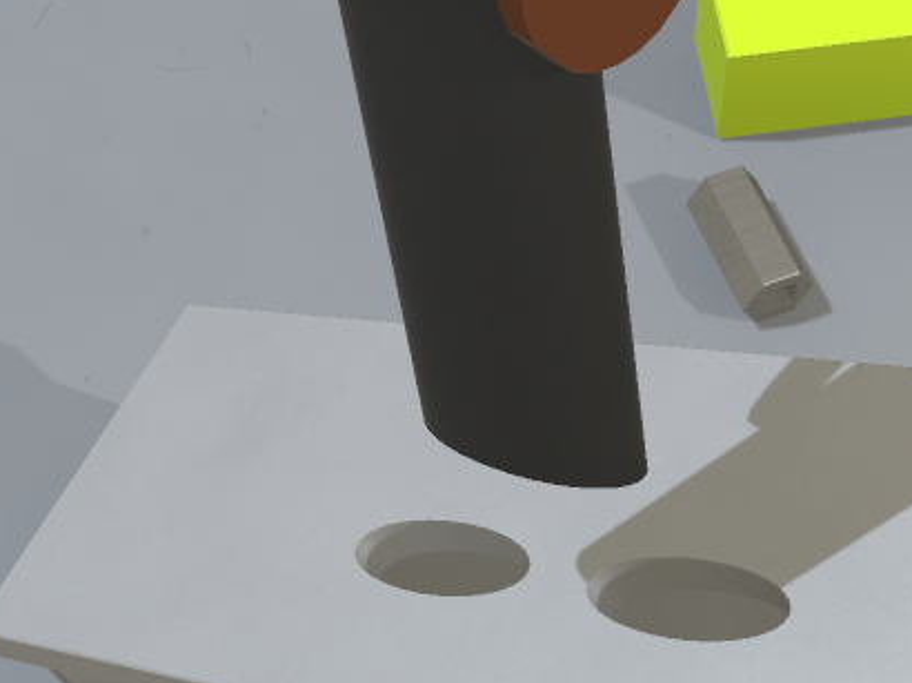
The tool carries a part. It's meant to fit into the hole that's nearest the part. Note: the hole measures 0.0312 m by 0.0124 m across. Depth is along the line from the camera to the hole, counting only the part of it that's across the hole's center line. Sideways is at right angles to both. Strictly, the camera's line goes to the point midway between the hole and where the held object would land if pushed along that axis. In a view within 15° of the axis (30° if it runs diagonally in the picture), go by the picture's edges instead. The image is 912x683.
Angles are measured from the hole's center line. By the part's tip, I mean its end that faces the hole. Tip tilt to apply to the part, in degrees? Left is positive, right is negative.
-19°
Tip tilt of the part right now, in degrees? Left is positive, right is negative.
+19°
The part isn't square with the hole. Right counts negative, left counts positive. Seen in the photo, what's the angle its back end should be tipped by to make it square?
19°
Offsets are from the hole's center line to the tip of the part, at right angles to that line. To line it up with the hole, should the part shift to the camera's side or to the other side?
the camera's side
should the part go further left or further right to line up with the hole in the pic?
further right
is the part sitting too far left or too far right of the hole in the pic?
too far left
